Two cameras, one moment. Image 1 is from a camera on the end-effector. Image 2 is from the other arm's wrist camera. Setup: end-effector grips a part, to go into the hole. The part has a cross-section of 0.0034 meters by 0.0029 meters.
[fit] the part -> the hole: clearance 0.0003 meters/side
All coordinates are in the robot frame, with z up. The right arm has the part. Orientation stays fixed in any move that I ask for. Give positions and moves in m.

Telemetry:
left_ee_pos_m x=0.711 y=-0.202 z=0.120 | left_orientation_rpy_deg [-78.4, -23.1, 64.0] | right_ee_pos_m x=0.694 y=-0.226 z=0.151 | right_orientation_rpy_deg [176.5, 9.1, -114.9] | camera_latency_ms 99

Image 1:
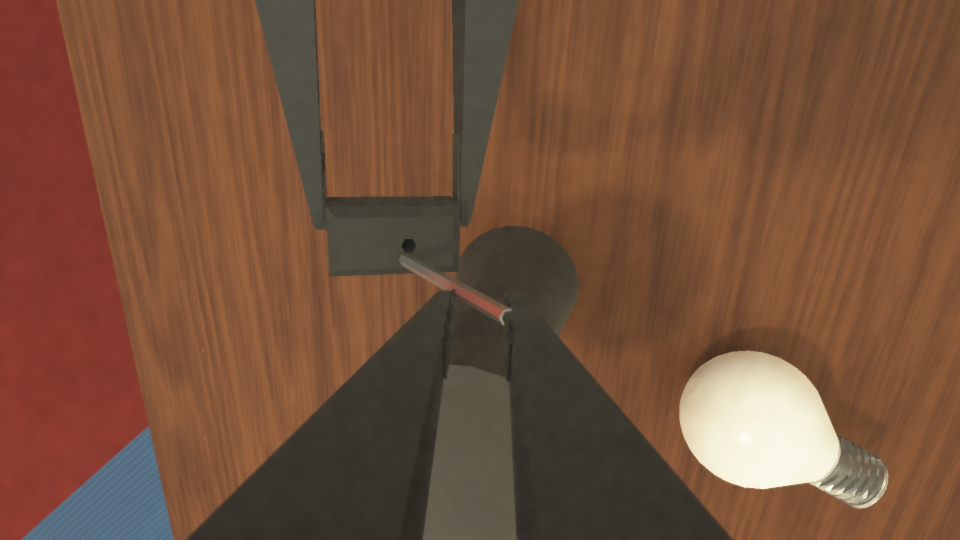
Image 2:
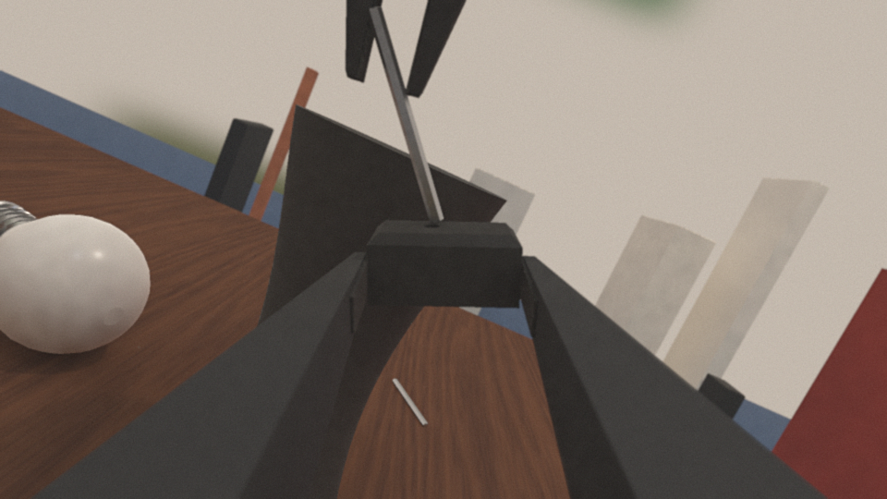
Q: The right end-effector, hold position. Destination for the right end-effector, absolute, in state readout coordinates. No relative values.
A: x=0.694 y=-0.226 z=0.151
